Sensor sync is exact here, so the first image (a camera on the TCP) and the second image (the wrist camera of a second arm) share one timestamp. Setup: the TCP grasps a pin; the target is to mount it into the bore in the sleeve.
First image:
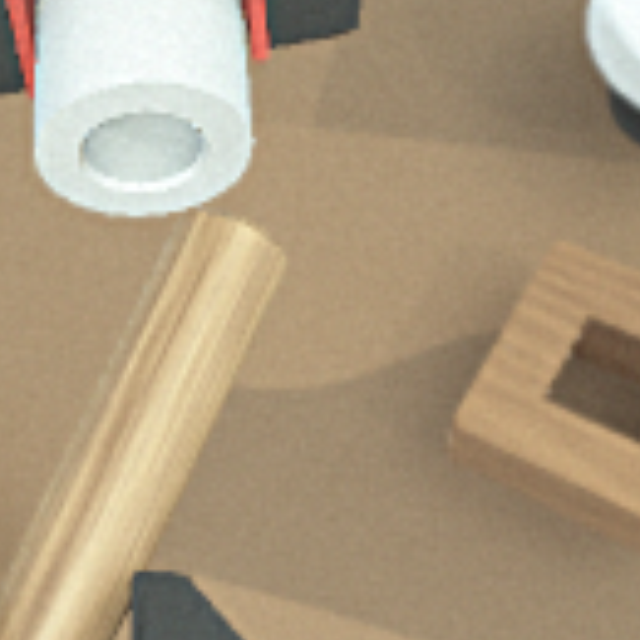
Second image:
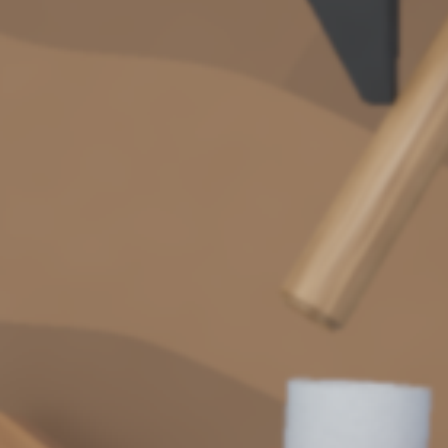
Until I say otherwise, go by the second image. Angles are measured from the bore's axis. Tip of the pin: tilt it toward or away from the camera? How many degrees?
Away, 6°

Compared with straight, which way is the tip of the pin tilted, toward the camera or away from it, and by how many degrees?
Toward the camera, 6°

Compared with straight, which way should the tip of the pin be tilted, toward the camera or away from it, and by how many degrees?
Away from the camera, 6°

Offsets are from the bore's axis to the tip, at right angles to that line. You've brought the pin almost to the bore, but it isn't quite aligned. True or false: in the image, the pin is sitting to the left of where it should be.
True

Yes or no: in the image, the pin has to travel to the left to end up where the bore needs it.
No

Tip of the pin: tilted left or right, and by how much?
Left by 27°

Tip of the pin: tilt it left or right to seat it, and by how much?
Right by 27°
